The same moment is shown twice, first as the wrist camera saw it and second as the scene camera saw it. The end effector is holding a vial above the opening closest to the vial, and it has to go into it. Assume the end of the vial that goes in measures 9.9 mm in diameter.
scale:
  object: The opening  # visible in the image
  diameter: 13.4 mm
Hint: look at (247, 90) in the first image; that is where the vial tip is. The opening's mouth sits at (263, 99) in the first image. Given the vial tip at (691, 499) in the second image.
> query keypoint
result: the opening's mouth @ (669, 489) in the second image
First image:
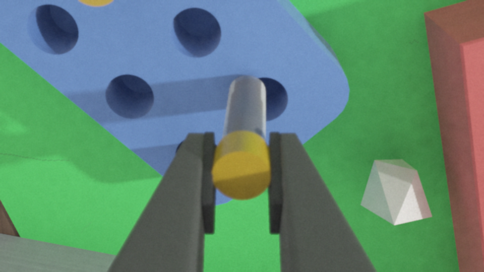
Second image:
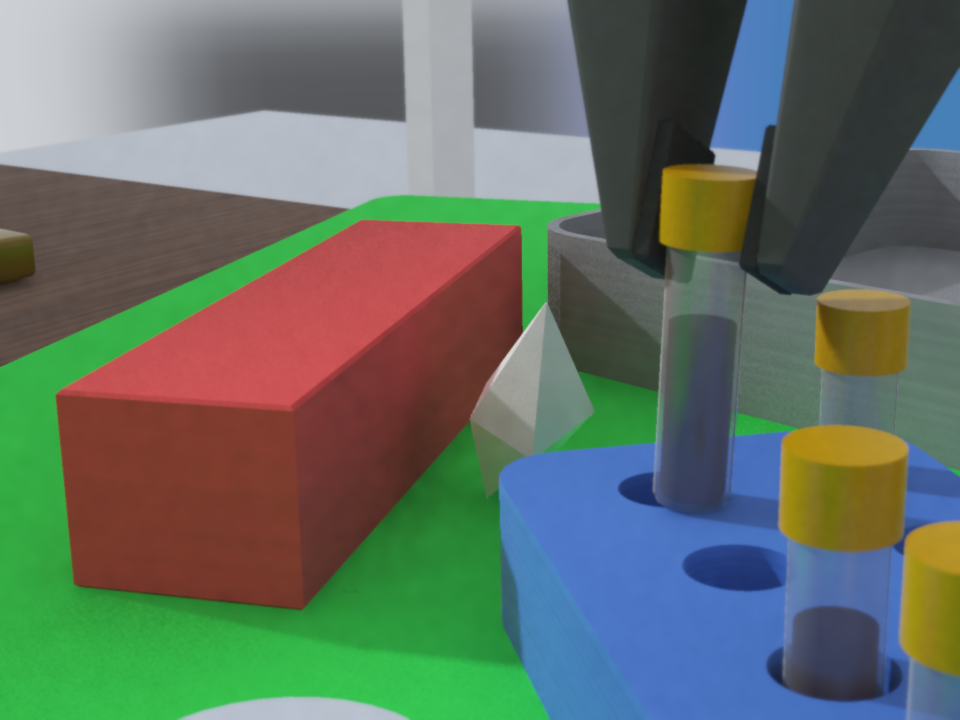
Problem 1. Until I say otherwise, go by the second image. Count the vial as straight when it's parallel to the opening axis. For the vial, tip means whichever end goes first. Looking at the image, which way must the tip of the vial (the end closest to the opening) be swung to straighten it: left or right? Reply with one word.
right
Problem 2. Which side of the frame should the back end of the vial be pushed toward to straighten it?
Left
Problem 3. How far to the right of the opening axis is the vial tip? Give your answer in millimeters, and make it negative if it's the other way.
2.9
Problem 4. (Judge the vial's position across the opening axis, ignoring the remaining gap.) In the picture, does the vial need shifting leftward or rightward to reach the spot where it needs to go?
It needs shifting leftward.
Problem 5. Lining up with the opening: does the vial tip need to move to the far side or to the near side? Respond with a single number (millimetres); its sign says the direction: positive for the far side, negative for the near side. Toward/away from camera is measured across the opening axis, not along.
4.6
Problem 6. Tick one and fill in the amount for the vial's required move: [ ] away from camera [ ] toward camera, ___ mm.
Away from camera, 4.6 mm
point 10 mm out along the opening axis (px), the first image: (265, 115)
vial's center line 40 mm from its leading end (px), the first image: (241, 170)
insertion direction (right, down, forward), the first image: [0.00, -0.47, 0.88]
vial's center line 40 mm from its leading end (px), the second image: (711, 191)
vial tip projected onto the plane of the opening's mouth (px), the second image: (691, 502)
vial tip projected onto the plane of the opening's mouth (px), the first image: (247, 90)
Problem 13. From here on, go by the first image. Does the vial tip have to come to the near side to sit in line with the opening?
no
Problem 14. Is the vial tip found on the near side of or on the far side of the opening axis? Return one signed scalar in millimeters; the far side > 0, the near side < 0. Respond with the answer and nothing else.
-3.2
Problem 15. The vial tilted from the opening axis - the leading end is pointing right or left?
right
